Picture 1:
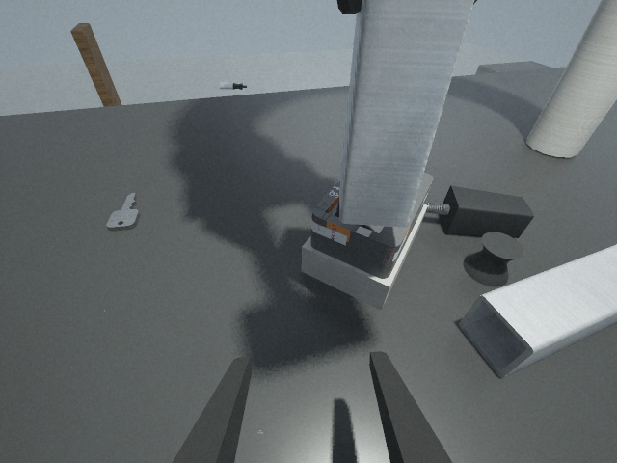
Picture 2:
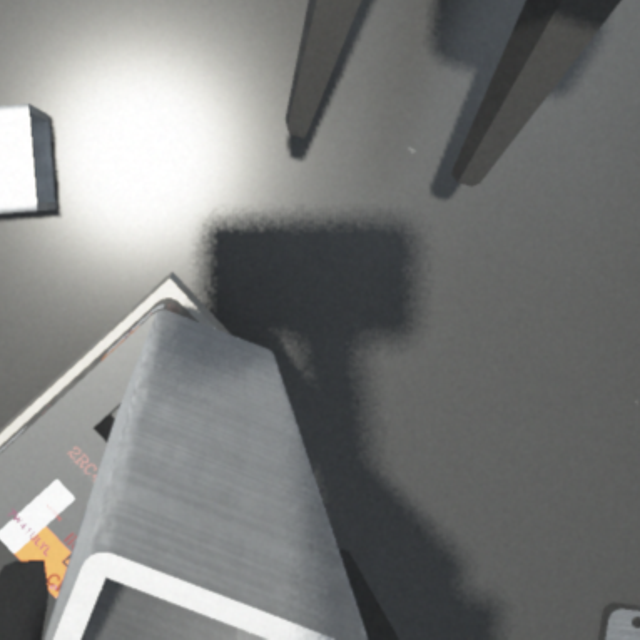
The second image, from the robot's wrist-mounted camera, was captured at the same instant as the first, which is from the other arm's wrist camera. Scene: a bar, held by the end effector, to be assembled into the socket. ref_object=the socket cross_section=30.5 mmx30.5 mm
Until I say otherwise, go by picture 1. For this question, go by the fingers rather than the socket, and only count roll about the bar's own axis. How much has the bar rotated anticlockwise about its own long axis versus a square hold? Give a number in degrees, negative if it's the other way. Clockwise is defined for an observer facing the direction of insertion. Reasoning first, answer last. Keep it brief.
Across its tip, its midline runs from [339, 203] to [403, 207]
Square in the fingers, that would run from [342, 211] to [398, 200]
So it's rolled about 24° clockwise
Answer: -24
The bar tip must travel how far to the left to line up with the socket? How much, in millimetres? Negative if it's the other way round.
3.9
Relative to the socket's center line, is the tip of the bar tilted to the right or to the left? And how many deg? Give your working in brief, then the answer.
Tip at [371, 205]
50 mm back along its center line: [391, 93]
If it were straight, that would be at [395, 96]
The difference has a component of 4.1 px to the left
At about 2.83 px/mm, that's 4.1 / 2.83 = 1.4 mm
Its tail end leans asin(1.4 / 50) = 2° that way, so its tip points to the right
Answer: 2° right
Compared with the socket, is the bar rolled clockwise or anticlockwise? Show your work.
Across its tip, its midline runs from [339, 203] to [403, 207]
Matched to the socket, that would run from [342, 196] to [402, 215]
So it's rolled about 26° anticlockwise
Answer: Anticlockwise
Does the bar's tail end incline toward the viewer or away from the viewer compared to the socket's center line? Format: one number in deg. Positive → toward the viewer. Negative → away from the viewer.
-4
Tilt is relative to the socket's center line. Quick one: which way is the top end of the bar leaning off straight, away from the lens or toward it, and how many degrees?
Away from the lens, 4°
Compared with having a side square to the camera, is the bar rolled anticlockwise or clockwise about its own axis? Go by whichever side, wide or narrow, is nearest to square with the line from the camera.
Anticlockwise
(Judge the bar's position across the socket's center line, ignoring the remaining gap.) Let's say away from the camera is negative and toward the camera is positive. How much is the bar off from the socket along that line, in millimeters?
+15.5 mm
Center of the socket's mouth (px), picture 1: [362, 206]
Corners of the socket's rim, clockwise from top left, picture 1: [349, 184], [398, 201], [379, 233], [324, 212]
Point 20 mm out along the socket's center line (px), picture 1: [369, 175]
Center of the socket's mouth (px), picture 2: [176, 431]
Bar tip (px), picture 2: [194, 387]
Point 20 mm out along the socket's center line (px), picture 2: [173, 459]
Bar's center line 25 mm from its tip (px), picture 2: [193, 427]
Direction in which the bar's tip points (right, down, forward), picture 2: [0.04, -0.13, 0.99]
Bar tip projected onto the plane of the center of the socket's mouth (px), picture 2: [195, 373]
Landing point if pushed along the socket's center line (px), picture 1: [366, 226]
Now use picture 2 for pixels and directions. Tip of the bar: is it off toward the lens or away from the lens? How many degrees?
Toward the lens, 4°
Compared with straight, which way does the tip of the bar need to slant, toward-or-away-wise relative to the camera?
Away from the camera
